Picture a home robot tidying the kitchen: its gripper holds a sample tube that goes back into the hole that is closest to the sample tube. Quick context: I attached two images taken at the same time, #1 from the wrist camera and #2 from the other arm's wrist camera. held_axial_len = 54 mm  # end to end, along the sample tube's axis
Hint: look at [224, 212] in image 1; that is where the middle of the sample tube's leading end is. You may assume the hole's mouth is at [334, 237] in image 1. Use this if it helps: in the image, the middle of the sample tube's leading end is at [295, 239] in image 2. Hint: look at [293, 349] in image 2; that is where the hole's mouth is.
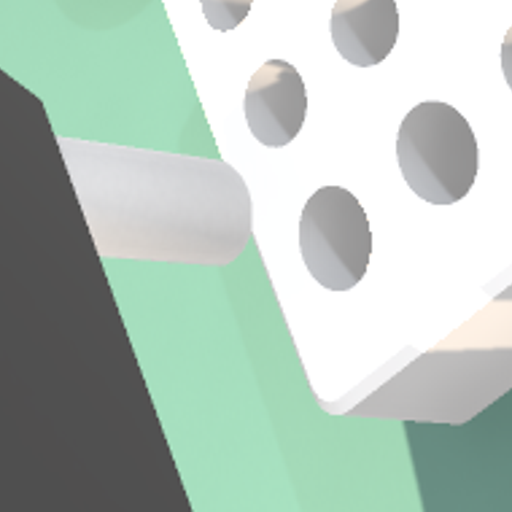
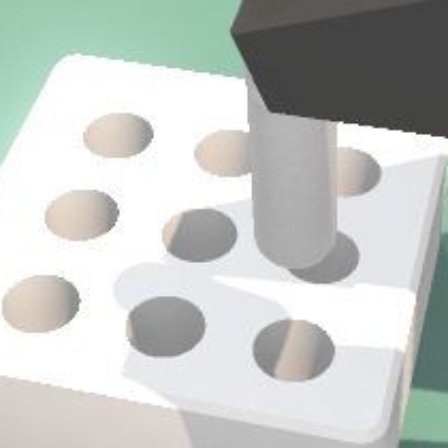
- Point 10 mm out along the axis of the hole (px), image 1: [281, 225]
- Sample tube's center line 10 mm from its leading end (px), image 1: [154, 204]
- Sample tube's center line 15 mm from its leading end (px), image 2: [293, 155]
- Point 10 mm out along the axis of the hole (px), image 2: [294, 296]
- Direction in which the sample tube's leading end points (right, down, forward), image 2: [0.04, 0.66, 0.75]
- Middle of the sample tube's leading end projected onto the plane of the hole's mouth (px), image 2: [293, 349]
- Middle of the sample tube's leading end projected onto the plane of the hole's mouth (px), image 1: [334, 236]
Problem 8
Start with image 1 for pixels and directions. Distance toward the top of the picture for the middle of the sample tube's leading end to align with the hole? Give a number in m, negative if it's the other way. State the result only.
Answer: 0.000
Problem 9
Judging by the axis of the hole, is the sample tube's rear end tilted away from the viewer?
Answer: Yes
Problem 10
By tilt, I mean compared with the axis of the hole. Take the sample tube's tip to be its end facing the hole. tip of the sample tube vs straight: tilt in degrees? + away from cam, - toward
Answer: -5°
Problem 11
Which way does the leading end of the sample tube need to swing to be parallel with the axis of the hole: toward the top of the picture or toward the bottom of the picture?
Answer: Down
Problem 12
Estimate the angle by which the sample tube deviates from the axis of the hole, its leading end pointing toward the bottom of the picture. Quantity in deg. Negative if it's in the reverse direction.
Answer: -4
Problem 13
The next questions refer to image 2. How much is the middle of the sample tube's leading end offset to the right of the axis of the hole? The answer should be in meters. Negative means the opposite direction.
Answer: 0.000
